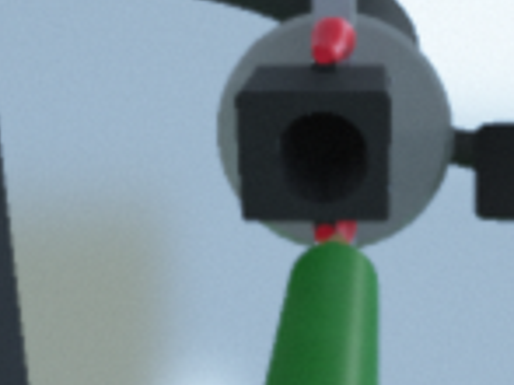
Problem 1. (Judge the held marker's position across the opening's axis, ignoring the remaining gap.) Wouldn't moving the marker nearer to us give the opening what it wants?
Yes

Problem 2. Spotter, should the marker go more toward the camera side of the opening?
Yes

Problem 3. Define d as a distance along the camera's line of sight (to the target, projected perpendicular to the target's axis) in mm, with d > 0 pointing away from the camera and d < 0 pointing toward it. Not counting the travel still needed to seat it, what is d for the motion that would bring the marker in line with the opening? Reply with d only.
-9.1

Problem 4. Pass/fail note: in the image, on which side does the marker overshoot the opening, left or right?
Right

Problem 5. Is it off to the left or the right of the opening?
right
